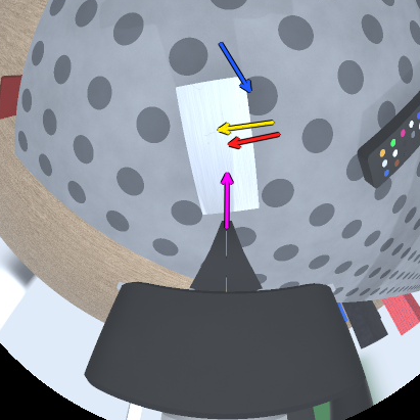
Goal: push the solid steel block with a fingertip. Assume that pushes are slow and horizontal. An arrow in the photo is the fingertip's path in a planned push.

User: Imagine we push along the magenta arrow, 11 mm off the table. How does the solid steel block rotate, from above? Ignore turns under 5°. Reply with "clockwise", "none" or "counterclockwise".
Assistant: none
